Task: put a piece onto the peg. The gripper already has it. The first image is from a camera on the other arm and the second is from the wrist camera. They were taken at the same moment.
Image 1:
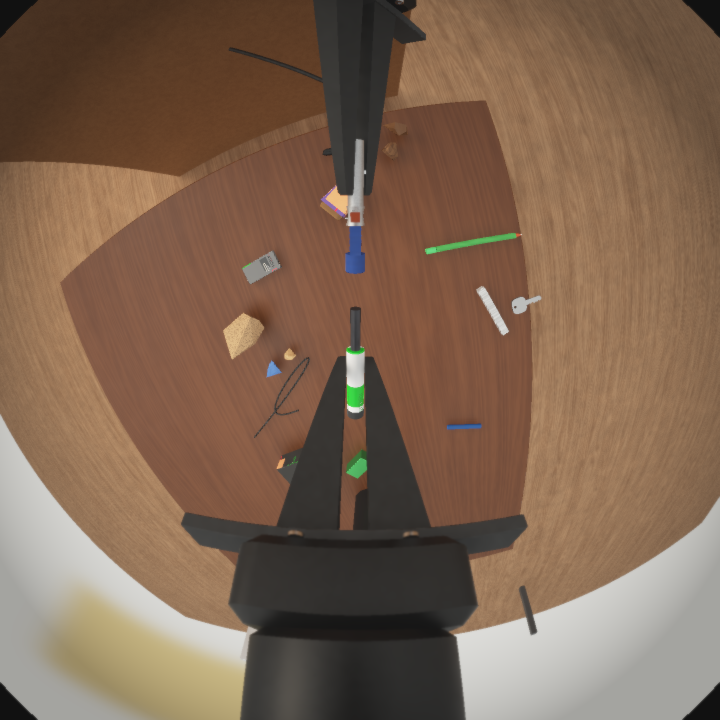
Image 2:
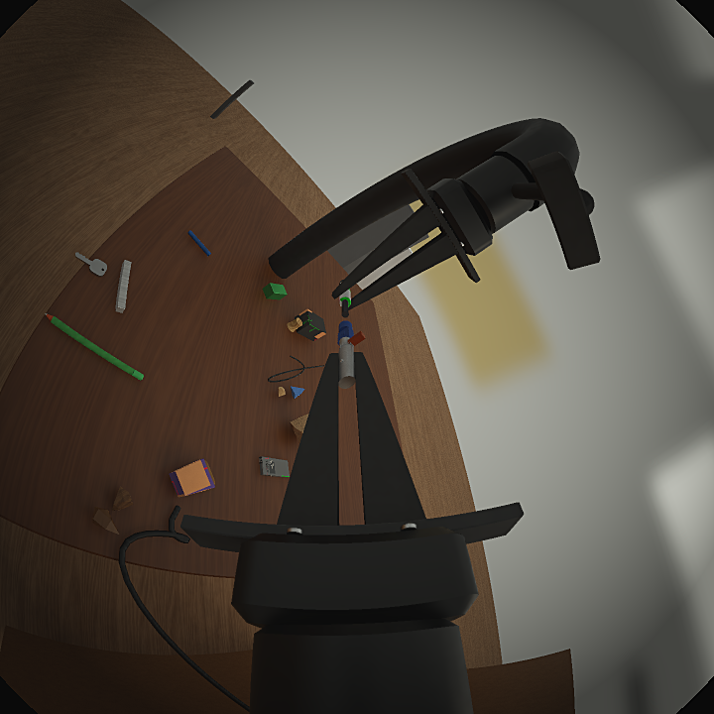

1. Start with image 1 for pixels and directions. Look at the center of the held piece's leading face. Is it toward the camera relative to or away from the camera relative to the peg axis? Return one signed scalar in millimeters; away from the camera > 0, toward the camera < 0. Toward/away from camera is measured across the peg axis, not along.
0.1
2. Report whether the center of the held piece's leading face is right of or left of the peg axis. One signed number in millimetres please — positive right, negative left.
-0.1
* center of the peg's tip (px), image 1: [355, 308]
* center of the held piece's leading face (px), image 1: [355, 271]
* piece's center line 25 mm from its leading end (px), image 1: [355, 223]
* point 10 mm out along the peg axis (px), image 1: [355, 291]
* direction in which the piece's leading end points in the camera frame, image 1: [-0.01, 0.86, 0.52]
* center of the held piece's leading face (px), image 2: [345, 326]
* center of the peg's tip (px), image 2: [345, 314]
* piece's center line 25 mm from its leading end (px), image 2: [345, 343]
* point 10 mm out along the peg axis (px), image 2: [345, 319]
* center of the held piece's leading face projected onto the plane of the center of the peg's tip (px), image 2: [345, 314]
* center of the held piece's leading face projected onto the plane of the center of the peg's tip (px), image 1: [355, 308]
